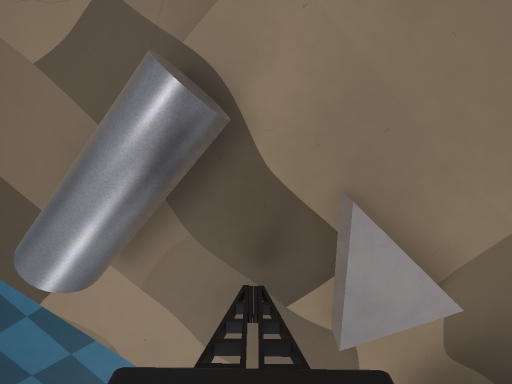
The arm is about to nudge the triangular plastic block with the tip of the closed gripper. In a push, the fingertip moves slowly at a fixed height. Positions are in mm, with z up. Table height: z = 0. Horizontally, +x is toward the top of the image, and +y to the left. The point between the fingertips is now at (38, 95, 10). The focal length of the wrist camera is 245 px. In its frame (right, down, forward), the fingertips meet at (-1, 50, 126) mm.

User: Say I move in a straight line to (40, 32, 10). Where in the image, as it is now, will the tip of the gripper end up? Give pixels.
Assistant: (375, 286)

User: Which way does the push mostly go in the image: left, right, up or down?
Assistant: right

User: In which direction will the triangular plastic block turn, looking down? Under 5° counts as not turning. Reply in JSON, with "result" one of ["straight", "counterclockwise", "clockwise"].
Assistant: {"result": "straight"}

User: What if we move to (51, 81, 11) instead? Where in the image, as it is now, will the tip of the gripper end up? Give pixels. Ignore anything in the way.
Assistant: (281, 267)
